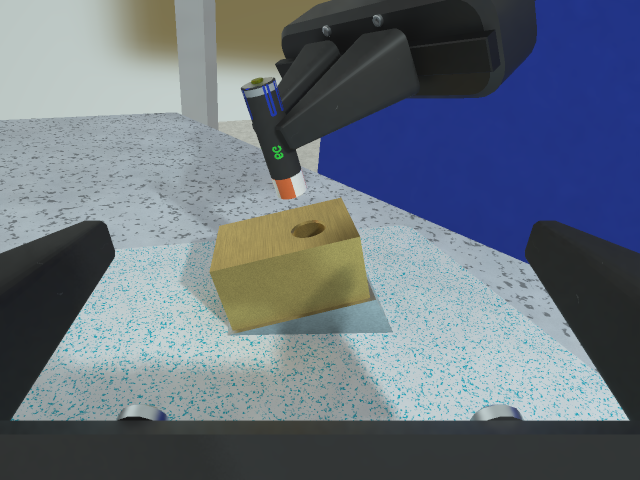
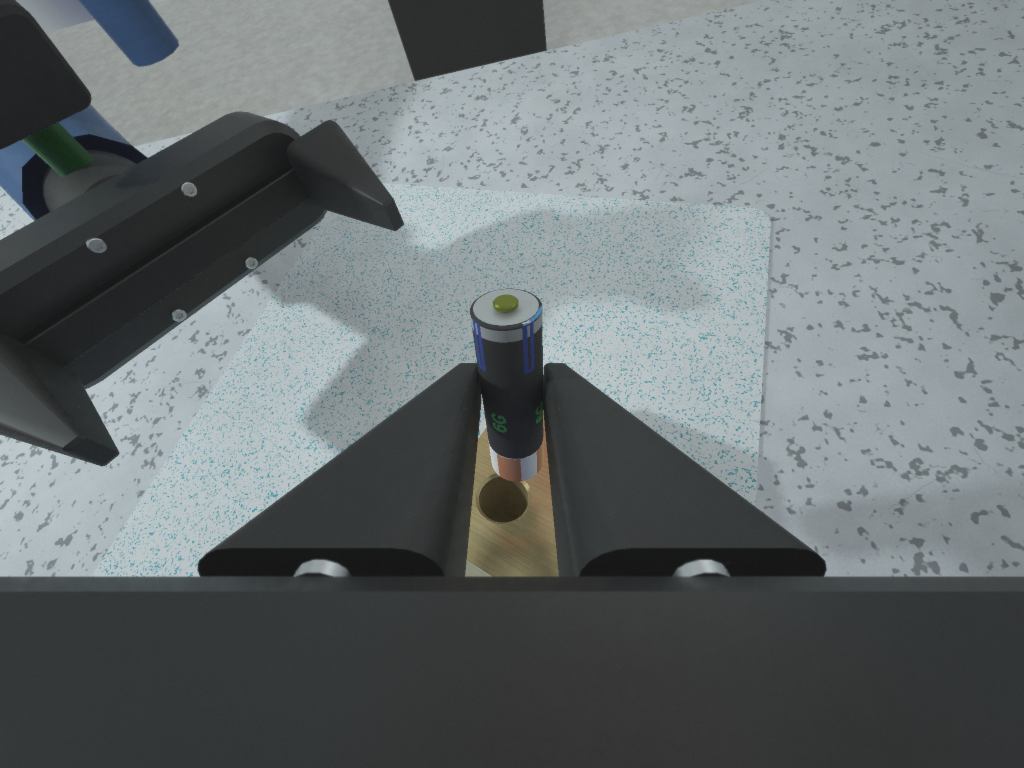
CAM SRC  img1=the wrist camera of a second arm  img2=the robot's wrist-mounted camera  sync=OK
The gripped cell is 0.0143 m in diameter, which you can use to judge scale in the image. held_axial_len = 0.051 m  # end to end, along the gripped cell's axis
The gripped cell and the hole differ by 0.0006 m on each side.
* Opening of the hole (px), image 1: (308, 228)
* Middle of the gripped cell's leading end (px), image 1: (292, 192)
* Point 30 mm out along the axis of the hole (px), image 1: (295, 170)
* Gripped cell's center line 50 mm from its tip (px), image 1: (257, 82)
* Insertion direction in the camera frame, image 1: [0.19, 0.86, 0.48]
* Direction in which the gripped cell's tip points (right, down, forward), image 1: [0.23, 0.80, 0.55]
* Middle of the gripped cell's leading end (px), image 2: (517, 460)
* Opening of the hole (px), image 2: (503, 497)
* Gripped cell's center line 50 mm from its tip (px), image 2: (505, 306)
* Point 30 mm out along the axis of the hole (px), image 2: (499, 442)
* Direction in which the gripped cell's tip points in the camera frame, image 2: [0.05, 0.73, 0.68]
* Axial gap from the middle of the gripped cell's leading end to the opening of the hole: 19.0 mm
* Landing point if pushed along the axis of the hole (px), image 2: (517, 492)
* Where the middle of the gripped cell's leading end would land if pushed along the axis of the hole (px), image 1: (300, 227)
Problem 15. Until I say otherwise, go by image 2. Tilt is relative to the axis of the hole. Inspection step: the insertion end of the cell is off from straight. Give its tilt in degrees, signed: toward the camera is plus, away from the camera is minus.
5°
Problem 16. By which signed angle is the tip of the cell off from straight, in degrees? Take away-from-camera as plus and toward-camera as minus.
-5°
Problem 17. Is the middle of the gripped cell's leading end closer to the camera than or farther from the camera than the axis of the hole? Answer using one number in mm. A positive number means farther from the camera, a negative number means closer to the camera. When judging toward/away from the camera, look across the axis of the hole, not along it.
1.3
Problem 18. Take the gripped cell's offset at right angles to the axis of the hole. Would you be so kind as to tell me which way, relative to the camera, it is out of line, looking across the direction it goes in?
Away from the camera
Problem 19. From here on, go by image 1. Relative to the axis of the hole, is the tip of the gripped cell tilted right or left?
Right
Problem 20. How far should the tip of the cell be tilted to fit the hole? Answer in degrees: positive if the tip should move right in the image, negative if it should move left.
-3°
